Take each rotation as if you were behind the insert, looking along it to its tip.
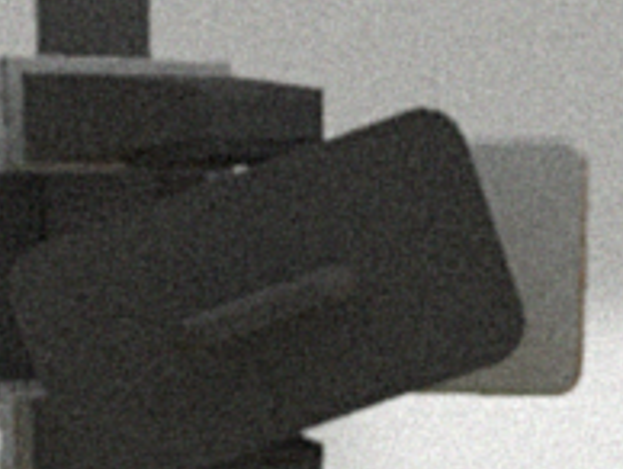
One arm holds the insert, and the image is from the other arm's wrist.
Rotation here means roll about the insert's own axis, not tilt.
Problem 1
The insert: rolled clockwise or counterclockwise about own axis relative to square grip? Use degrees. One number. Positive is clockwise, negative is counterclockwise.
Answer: 19
